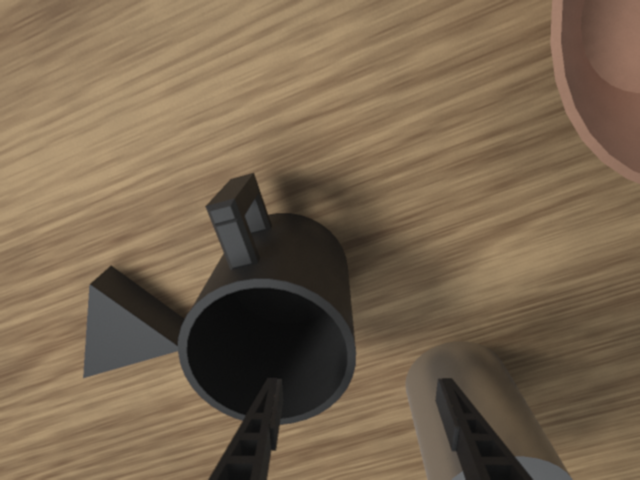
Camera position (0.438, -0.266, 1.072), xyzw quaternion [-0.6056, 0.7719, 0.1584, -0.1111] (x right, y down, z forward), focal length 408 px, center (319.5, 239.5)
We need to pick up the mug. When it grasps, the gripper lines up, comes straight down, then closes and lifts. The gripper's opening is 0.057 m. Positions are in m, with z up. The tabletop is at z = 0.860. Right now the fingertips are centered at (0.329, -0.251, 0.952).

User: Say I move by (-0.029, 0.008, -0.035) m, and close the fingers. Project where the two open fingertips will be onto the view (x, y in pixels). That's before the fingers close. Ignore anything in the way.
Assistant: (290, 386) and (409, 386)

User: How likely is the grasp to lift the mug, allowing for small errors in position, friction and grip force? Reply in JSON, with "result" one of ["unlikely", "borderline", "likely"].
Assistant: {"result": "unlikely"}
